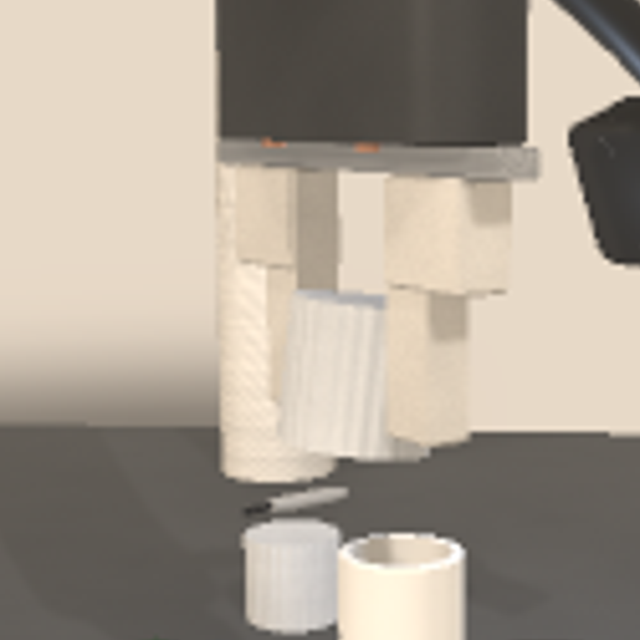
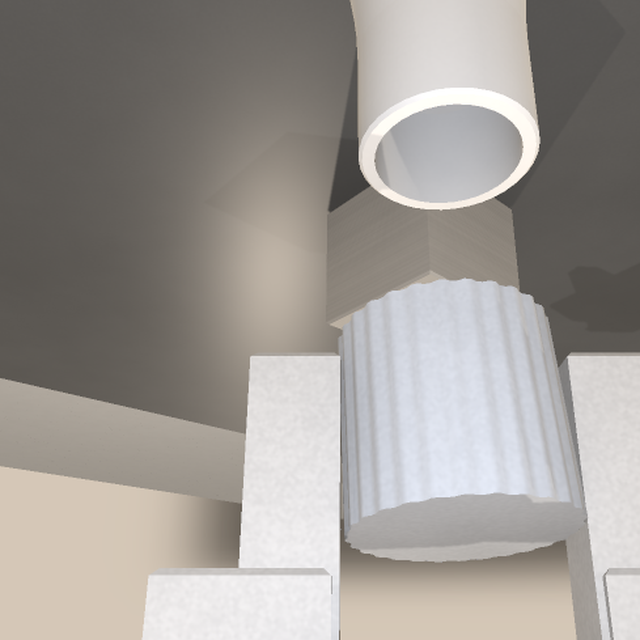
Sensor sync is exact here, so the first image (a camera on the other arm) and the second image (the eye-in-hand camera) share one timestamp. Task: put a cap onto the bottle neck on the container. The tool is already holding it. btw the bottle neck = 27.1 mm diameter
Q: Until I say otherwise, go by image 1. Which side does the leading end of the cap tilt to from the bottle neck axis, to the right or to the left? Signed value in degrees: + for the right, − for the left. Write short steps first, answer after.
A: Leading end at (353, 443)
20 mm back along its center line: (364, 348)
If it were straight, that would be at (352, 348)
The difference has a component of 11.5 px to the right
At about 4.91 px/mm, that's 11.5 / 4.91 = 2.3 mm
Its tail end leans asin(2.3 / 20) = 7° that way, so its leading end points to the left
Final answer: -7
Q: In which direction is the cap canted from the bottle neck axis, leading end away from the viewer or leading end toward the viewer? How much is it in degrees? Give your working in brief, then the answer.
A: If it were straight, the cap would be seen about 77° from end-on
It's seen about 80° from end-on
Its tail end leans 80 - 77 = 3° away from the viewer, so its leading end points toward the viewer
Final answer: Toward, 3°
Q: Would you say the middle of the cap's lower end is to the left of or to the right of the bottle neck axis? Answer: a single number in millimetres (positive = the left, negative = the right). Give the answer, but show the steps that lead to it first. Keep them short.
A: Leading end at (353, 443), bottle neck at (401, 550)
Gap along the axis ≈ 25.1 mm
Pushed straight on, it lands at (354, 559)
Its miss has a component of 46.2 px to the left
Scale that way ≈ 4.72 px/mm
Offset = 46.2 / 4.72 = 9.8 mm
Final answer: 9.8
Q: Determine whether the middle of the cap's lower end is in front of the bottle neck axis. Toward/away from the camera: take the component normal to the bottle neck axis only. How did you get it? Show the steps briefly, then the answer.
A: Image 1: leading end at (353, 443), bottle neck at (401, 550)
Image 2: leading end at (441, 341), bottle neck at (447, 158)
Let g be the gap along the axis, d the offset away from image 1's camera, and s the offset to the right in image 1
s ≈ -9.8 mm
In image 1 it looks 22.3 mm out along the axis: 0.96 g + 0.29 d = 22.3
In image 2 it looks -2.7 mm across the axis (right is positive): -0.71 d + 0.71 s = -2.7
Solving: g = 25.0 mm, d = -6.0 mm
Final answer: Yes
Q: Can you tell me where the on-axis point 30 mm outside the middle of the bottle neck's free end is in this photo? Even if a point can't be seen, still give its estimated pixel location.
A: (400, 414)
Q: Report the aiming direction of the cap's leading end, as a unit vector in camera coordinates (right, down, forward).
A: [-0.11, 0.98, 0.19]
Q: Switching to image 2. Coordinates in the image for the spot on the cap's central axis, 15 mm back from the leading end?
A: (451, 430)
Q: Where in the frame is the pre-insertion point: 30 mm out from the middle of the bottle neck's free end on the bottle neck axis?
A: (459, 338)
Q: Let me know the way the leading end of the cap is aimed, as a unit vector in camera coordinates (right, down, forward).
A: [-0.03, -0.88, 0.46]
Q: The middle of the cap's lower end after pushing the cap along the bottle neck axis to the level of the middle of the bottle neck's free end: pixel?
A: (434, 204)
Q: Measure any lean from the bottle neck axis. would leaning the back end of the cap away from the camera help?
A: yes
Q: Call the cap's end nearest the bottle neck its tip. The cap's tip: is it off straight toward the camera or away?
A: Away, by 6°.
